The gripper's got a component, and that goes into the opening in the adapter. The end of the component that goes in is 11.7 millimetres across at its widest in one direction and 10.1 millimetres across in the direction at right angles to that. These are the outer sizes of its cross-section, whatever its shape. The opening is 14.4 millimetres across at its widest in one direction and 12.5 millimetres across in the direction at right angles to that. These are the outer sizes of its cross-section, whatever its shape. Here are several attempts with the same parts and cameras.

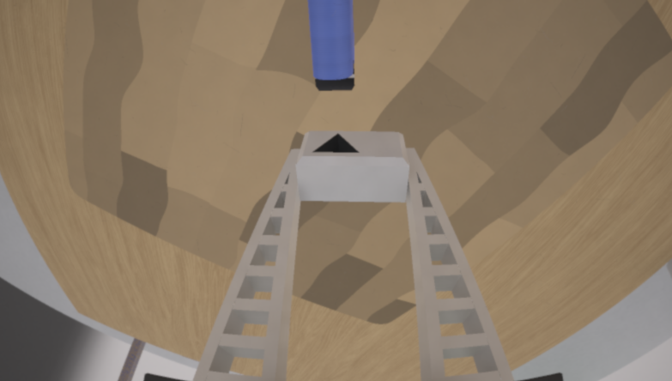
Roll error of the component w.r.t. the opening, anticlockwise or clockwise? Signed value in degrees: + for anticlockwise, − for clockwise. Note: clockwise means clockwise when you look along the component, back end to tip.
-1

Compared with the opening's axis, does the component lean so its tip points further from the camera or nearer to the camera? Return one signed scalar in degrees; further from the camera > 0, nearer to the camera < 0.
-1
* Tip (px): (336, 87)
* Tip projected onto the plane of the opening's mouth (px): (337, 138)
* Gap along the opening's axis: 1.80 cm

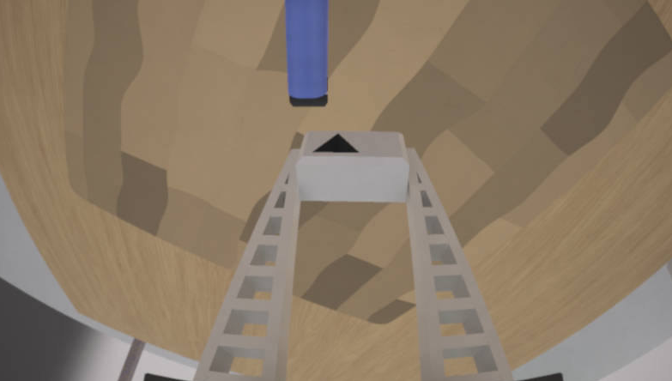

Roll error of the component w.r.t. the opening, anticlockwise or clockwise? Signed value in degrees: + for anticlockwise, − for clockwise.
4

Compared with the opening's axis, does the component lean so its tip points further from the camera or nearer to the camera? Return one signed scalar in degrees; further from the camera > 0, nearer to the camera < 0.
0
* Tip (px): (309, 103)
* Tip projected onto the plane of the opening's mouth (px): (312, 139)
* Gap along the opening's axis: 1.31 cm

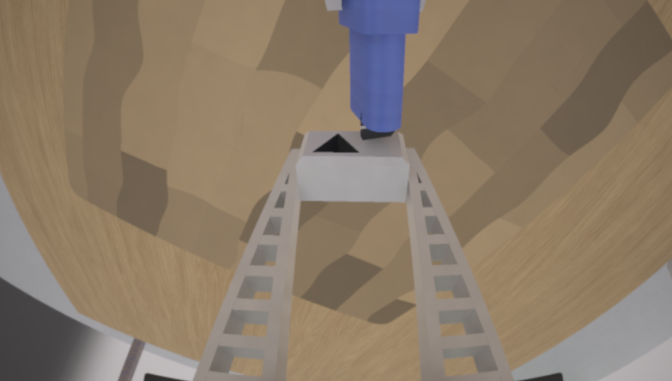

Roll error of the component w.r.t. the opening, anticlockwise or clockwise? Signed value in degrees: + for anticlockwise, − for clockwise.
19

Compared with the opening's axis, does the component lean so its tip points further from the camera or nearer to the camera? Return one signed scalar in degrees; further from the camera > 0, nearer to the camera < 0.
-2
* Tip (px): (374, 134)
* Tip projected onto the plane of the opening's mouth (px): (373, 138)
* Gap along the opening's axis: 0.16 cm

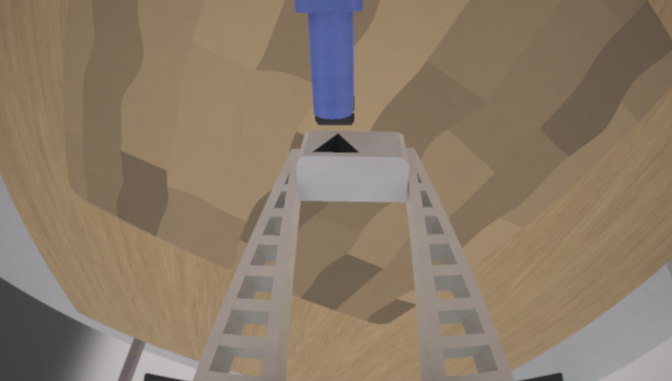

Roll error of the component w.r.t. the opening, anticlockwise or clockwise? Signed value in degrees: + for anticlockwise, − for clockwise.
0

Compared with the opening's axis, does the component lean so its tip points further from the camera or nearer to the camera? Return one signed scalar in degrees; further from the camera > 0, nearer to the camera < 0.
0
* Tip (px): (335, 121)
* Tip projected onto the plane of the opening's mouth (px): (336, 145)
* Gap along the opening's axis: 0.88 cm

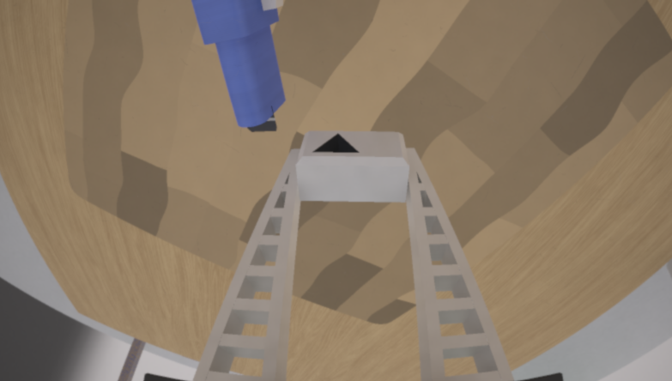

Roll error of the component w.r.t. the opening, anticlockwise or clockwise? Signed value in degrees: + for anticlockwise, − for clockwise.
-11

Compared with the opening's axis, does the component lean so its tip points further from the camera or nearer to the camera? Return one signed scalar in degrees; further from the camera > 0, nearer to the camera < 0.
-2
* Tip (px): (267, 127)
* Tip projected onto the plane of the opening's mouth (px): (267, 130)
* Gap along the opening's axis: 0.12 cm

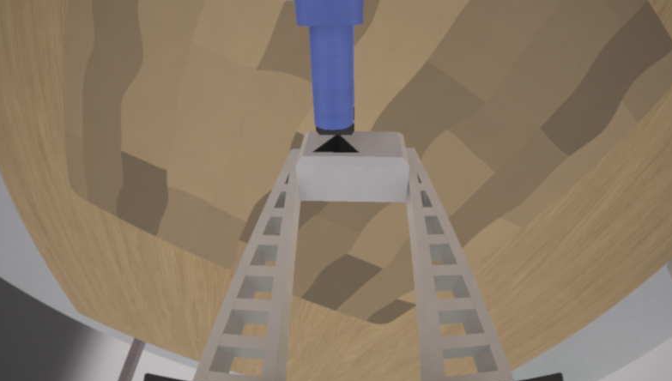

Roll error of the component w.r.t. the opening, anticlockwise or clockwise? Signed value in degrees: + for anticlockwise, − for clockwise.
0

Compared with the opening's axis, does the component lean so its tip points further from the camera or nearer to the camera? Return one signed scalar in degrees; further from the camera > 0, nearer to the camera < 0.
0
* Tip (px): (336, 130)
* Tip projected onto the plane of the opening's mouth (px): (336, 145)
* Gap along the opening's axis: 0.54 cm

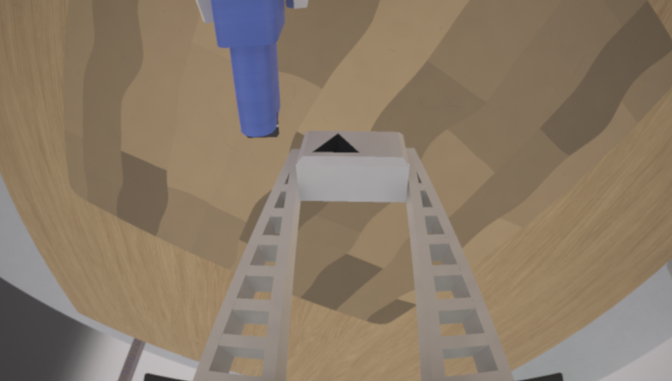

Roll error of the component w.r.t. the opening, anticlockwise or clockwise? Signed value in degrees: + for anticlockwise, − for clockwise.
6

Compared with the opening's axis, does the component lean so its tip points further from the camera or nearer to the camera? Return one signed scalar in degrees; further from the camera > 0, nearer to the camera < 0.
6
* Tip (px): (263, 133)
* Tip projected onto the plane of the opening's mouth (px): (264, 138)
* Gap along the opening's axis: 0.22 cm

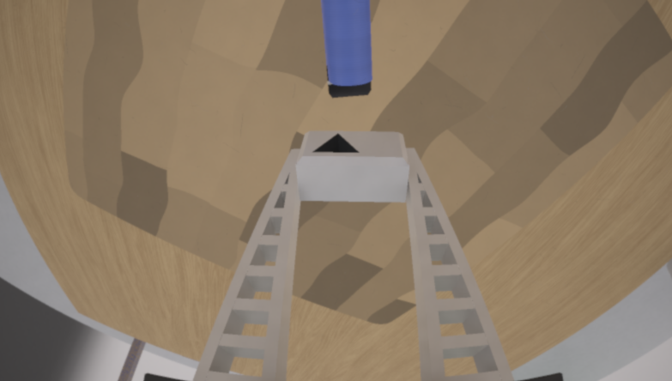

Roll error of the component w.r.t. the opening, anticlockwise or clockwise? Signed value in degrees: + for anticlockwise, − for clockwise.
8

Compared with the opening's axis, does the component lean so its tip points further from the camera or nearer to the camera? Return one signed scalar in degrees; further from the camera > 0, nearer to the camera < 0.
0
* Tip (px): (349, 92)
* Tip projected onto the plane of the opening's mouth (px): (349, 152)
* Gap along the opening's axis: 1.96 cm
